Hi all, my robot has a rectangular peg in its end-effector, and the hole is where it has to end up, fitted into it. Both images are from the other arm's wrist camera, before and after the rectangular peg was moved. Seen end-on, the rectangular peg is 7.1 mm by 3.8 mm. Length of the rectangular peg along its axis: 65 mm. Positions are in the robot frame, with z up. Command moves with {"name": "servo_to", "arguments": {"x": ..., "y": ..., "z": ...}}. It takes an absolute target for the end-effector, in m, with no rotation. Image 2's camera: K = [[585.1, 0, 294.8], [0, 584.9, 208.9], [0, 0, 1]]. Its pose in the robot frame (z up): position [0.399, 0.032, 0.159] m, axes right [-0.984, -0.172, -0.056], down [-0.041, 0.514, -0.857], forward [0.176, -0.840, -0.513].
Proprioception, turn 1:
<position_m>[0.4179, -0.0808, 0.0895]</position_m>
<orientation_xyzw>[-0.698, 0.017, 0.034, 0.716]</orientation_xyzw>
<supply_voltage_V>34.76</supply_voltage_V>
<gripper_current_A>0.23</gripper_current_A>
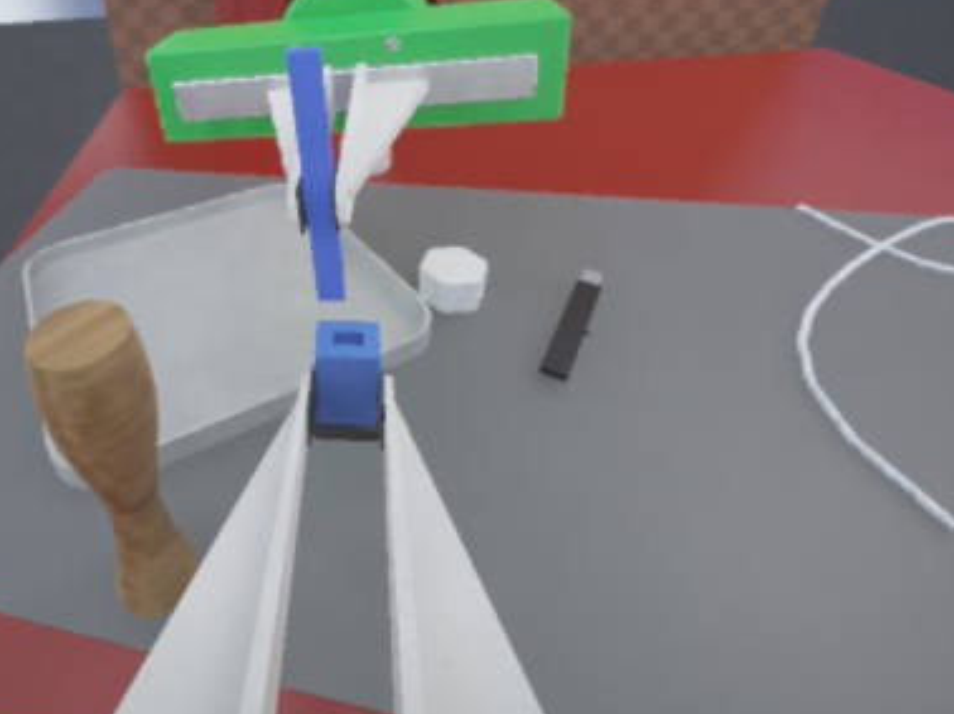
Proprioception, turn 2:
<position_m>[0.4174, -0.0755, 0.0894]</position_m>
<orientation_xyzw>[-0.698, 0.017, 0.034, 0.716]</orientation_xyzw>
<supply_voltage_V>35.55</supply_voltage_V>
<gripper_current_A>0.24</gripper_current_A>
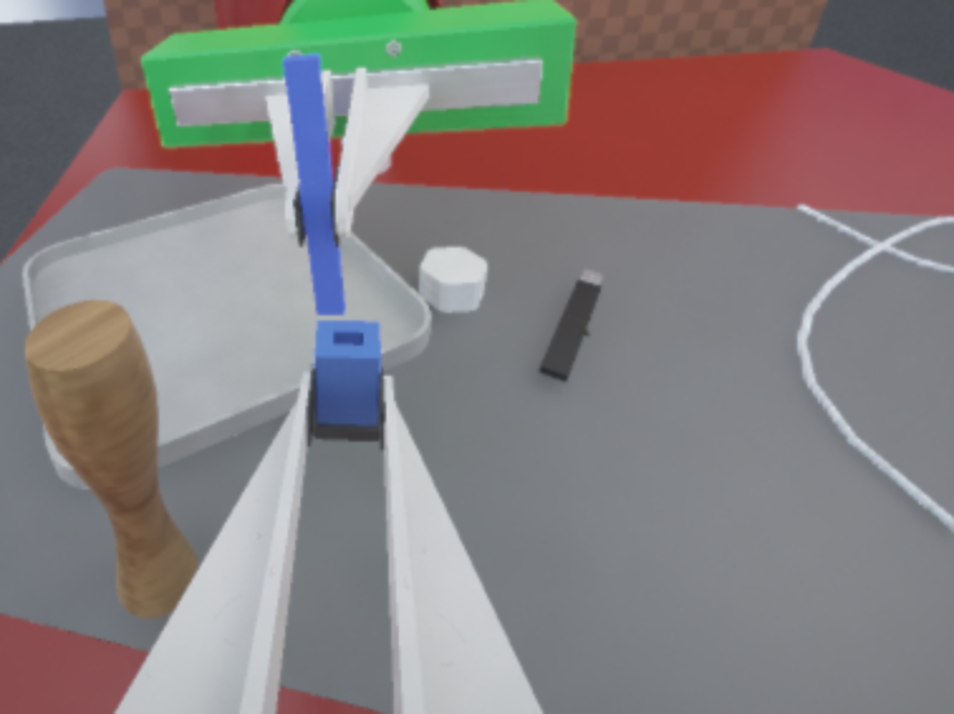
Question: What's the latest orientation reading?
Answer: [-0.698, 0.017, 0.034, 0.716]
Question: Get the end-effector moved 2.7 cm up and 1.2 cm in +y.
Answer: {"name": "servo_to", "arguments": {"x": 0.4174, "y": -0.0635, "z": 0.1164}}
